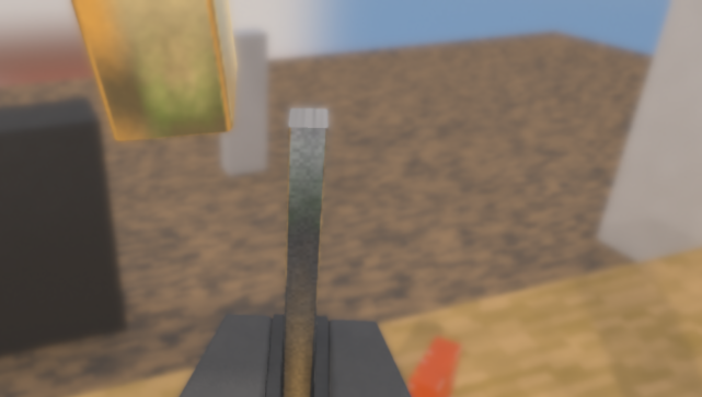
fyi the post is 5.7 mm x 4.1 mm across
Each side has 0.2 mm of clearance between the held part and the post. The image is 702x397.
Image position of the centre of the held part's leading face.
(179, 101)

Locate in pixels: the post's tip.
(308, 117)

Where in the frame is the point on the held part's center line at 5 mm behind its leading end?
(169, 56)

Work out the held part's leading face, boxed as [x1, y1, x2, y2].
[112, 63, 238, 144]

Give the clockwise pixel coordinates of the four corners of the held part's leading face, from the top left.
(132, 73), (238, 63), (234, 134), (112, 144)

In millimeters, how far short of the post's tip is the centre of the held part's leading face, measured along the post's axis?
1.9 mm

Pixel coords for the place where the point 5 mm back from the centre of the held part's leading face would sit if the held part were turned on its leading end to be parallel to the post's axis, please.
(175, 52)

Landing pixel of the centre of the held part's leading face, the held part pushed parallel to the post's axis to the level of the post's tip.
(180, 119)

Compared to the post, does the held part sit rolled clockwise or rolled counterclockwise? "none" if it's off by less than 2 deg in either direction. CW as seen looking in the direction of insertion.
counterclockwise

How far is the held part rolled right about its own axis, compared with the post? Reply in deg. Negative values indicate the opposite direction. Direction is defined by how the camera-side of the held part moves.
3.6

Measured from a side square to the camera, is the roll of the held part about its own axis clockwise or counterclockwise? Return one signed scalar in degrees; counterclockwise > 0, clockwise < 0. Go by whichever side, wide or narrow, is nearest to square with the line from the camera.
-11.9

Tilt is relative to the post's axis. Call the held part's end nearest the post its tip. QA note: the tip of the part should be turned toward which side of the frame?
Left

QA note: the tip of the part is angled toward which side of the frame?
Right

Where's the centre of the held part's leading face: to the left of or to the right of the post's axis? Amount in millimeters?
13.3 mm left

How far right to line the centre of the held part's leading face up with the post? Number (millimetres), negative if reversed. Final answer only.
13.3

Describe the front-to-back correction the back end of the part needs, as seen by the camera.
Leaning away from the camera

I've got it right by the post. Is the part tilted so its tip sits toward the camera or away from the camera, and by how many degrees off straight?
Tip away from the camera, 12.0°

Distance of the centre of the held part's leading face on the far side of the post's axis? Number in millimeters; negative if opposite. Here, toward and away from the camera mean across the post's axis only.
0.1
